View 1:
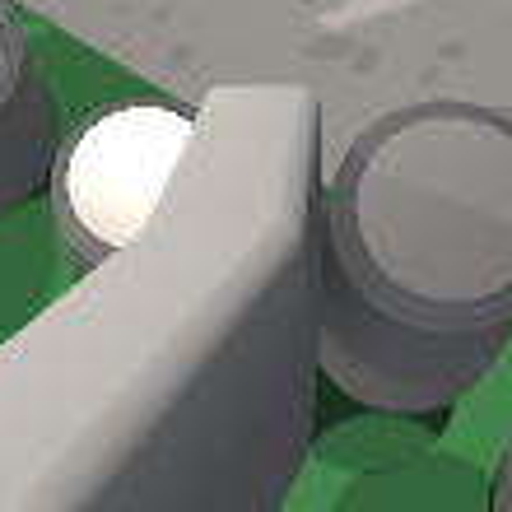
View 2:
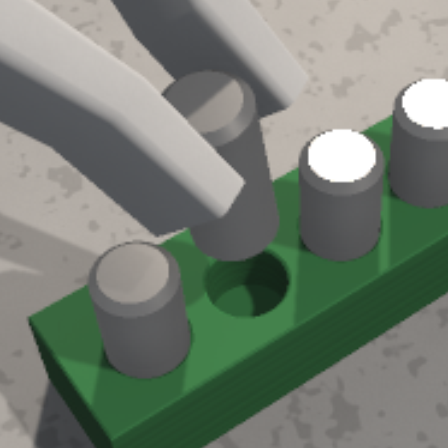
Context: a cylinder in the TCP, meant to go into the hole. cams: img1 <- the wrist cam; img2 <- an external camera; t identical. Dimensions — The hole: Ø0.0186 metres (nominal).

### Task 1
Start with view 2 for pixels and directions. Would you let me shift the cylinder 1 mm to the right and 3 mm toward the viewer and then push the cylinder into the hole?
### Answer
Not yet. That move goes the wrong way. Swing the cylinder's top 5° to the right, pivoting on its leading end. Shift the cylinder 1 mm to the right and 3 mm away from the viewer. Then slide it straight in.
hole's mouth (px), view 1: [370, 382]
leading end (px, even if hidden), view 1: [403, 320]
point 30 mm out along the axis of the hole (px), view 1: [371, 303]
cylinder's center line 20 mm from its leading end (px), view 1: [424, 272]
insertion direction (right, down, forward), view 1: [-0.03, 0.43, 0.90]
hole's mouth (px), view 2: [246, 280]
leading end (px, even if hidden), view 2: [236, 228]
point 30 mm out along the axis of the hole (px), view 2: [239, 199]
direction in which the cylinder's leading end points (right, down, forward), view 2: [0.08, 0.56, 0.82]
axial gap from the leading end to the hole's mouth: 24 mm
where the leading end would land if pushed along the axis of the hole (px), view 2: [241, 291]
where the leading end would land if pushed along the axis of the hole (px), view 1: [399, 380]

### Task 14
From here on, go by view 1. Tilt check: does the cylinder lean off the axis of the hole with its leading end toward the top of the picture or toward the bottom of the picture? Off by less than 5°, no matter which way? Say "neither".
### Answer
neither

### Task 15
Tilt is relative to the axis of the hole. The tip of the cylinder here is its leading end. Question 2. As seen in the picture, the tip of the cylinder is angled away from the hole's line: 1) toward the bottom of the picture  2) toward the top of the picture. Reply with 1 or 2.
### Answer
2
